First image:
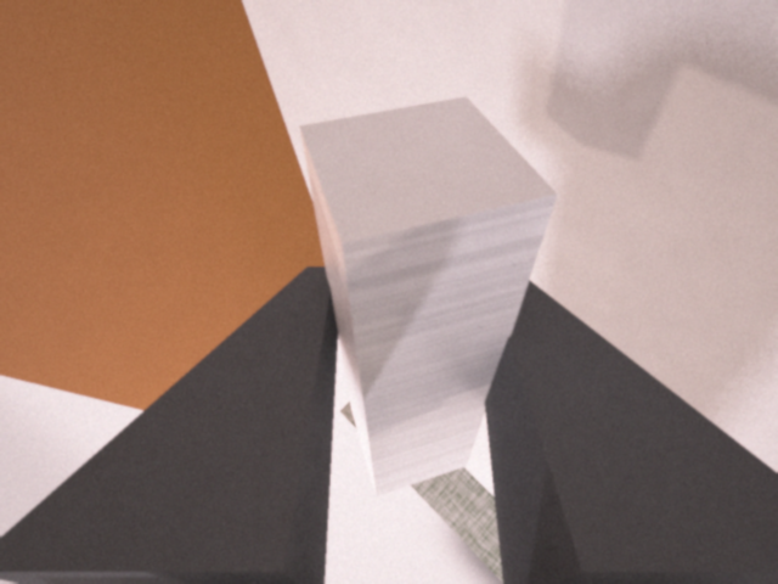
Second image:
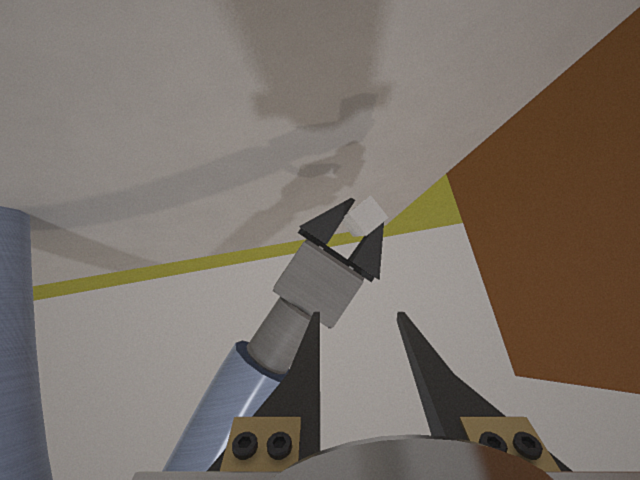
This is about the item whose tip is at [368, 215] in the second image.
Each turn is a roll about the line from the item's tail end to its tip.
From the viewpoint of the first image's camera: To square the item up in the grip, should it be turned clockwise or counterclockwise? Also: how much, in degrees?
17 degrees clockwise
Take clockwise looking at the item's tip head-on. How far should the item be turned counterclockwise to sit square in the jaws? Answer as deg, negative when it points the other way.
17
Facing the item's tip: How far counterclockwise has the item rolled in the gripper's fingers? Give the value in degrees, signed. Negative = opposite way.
-17
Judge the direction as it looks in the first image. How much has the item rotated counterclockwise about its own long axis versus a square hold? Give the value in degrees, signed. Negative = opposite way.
17
